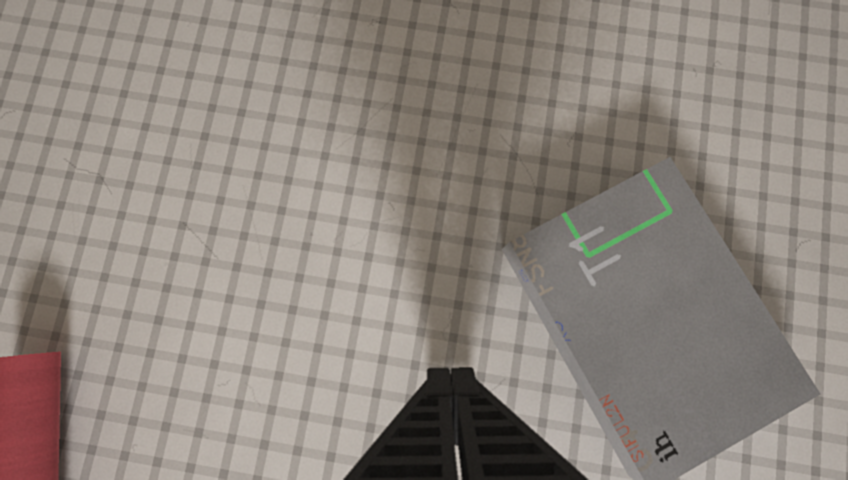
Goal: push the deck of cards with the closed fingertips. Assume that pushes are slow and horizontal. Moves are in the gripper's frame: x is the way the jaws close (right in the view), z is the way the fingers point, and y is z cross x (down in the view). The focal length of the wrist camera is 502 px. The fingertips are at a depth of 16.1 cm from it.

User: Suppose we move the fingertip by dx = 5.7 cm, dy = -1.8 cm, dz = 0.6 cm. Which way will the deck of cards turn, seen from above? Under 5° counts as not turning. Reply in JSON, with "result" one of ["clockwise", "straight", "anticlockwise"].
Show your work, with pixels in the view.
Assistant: The push goes from [450, 391] to [624, 327].
In the view, it goes mostly right.
The center of mass is at [649, 316].
The push's line passes through the center of mass.
Pushing right, through the center of mass, slides it with almost no turn.
Answer: {"result": "straight"}
